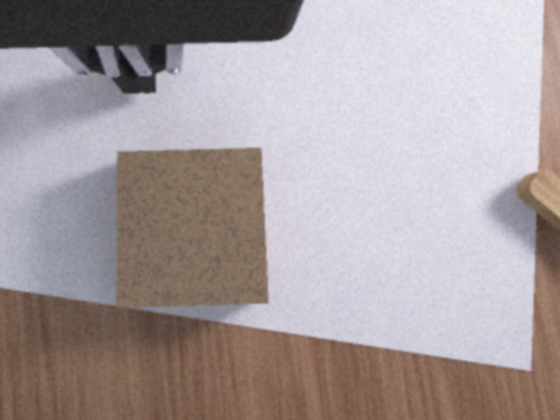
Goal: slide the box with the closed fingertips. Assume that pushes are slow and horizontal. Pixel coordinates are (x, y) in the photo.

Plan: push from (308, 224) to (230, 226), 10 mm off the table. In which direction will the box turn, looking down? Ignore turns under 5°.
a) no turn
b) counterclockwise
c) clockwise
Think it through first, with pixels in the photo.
In the photo, it goes mostly left.
The center of mass is at (192, 226).
The push's line passes through the center of mass.
Pushing left, through the center of mass, slides it with almost no turn.
Answer: a
